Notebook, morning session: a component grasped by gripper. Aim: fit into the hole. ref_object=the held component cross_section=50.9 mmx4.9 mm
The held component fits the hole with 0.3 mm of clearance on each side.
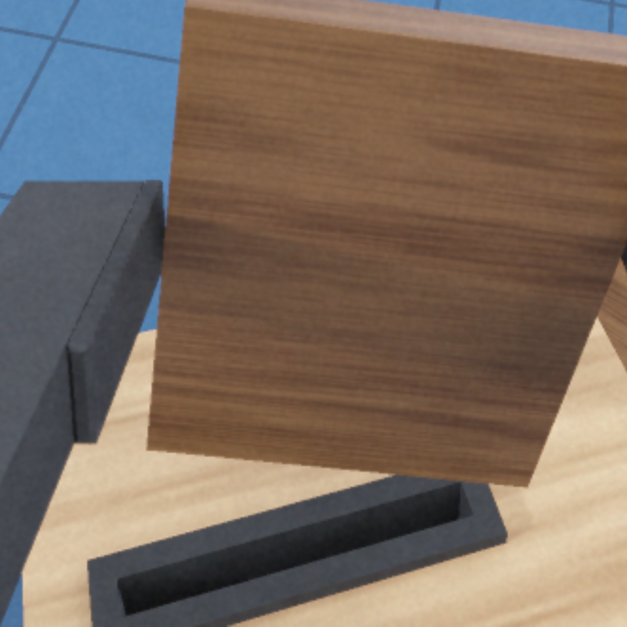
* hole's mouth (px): (299, 546)
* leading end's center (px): (340, 453)
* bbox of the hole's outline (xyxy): [116, 481, 473, 617]
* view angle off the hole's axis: 29°
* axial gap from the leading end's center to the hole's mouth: 22.7 mm
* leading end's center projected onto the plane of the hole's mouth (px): (343, 545)
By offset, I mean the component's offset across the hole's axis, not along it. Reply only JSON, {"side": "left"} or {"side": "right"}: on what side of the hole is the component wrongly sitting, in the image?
{"side": "right"}
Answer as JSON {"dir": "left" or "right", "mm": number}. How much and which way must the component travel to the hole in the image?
{"dir": "left", "mm": 6.4}
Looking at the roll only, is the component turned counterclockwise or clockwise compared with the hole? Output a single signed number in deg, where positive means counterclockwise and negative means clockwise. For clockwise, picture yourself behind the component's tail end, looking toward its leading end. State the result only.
-17
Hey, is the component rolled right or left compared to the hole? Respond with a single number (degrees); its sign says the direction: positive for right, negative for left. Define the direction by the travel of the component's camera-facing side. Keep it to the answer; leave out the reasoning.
-17
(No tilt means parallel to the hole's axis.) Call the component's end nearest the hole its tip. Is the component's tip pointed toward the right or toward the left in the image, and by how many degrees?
Toward the left, 9°
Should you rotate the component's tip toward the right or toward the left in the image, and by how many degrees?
Toward the right, 9°
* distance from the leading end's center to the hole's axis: 6.4 mm
